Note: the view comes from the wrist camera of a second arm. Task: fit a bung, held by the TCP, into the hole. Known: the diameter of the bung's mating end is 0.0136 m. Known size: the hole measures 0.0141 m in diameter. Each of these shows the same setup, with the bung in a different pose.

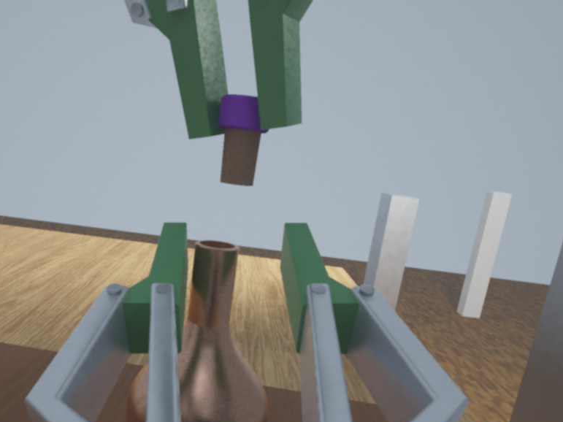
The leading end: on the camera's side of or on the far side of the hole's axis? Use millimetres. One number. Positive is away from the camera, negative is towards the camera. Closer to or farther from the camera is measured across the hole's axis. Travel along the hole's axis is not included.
1

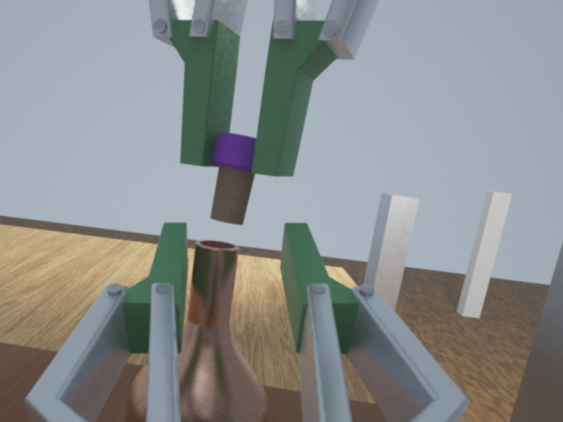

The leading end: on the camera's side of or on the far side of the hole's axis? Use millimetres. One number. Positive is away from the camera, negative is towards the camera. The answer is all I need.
-5

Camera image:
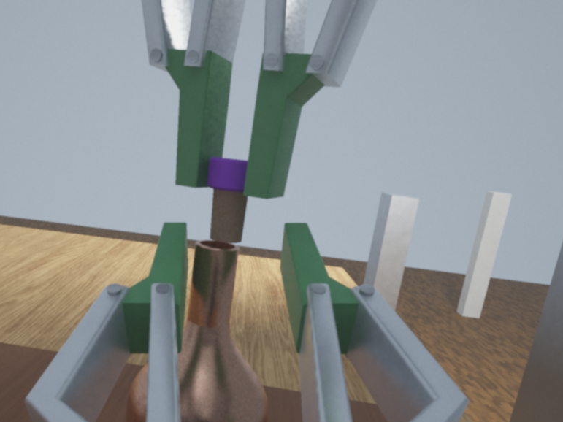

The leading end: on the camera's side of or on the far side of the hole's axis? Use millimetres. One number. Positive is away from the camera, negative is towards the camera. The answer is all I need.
2

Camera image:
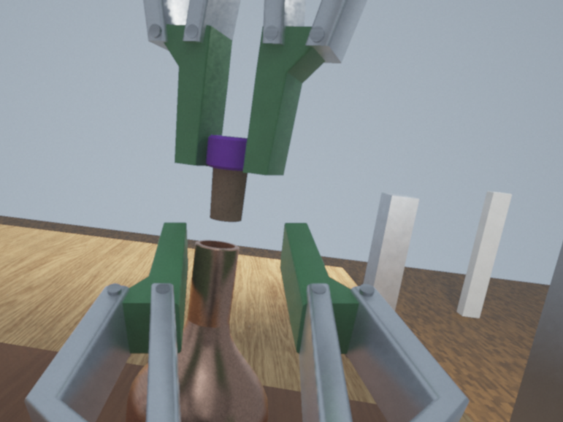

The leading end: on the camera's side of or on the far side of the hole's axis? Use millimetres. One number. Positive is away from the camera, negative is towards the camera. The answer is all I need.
4

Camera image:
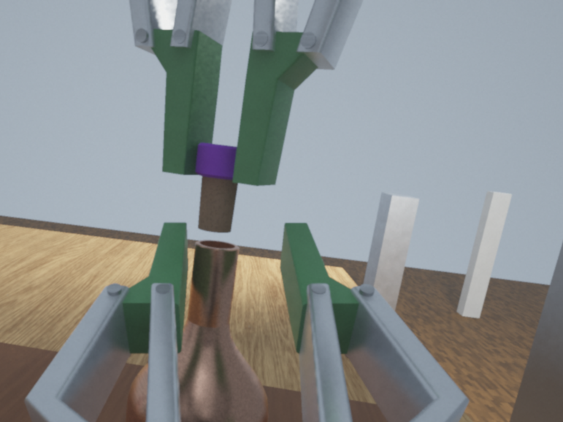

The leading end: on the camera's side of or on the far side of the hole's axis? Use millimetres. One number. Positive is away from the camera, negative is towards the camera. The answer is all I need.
-4

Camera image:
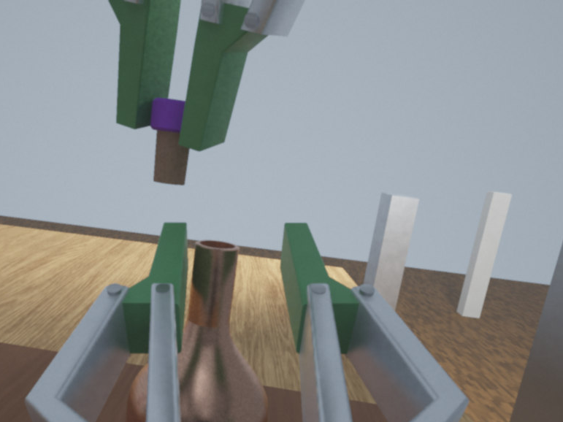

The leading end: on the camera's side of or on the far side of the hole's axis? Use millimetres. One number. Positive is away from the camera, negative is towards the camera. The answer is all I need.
12

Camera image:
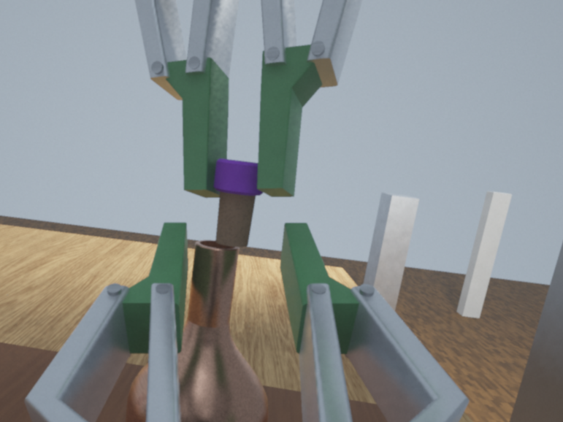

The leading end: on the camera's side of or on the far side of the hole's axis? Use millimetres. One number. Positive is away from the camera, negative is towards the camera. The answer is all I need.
-1
